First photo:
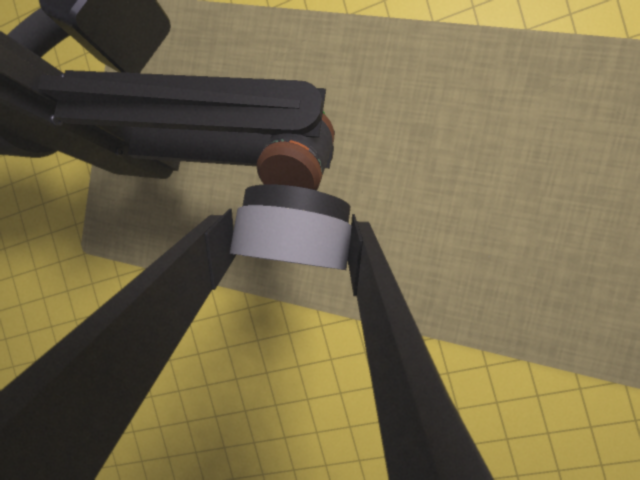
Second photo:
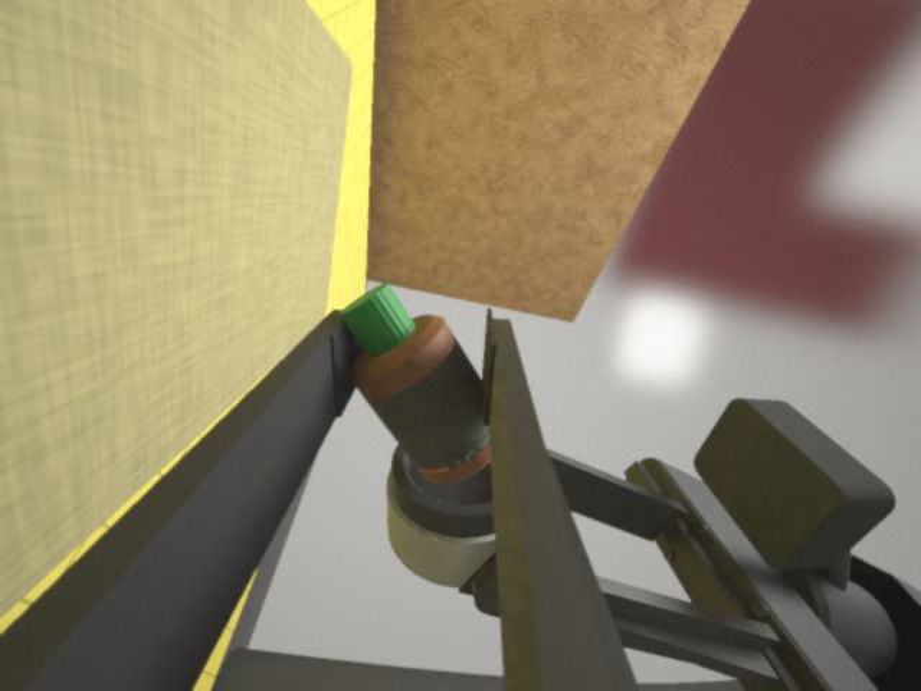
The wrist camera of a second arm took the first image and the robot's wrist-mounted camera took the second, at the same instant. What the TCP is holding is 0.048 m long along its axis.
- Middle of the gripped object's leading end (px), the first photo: (286, 178)
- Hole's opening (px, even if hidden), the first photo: (298, 201)
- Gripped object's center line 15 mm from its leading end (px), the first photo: (296, 156)
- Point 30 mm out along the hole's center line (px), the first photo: (309, 128)
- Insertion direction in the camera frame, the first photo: [-0.14, 0.99, -0.10]
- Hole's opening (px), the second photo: (463, 459)
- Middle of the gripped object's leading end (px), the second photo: (466, 449)
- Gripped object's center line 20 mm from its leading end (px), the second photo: (427, 391)
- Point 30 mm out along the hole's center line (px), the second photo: (470, 366)
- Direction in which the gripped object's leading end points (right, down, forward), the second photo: [0.50, 0.80, 0.33]
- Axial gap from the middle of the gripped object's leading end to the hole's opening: 8.4 mm
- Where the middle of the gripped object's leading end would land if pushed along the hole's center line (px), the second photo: (465, 474)
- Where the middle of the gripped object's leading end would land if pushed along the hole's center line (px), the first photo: (283, 199)
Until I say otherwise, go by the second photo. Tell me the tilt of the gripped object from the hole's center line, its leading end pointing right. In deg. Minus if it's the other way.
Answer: 33
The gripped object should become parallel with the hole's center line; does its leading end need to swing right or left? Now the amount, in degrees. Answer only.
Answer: 33 deg left
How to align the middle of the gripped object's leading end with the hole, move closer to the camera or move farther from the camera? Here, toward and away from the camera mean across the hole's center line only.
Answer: Farther
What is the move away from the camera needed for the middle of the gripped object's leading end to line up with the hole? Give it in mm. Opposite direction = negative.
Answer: 6.0
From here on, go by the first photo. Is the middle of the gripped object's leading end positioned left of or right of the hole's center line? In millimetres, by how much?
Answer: 5.9 mm left
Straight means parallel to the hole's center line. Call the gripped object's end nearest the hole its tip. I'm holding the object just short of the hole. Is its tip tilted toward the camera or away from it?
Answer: Toward the camera.
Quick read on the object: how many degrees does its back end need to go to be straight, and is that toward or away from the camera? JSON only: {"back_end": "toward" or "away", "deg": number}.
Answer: {"back_end": "toward", "deg": 32}
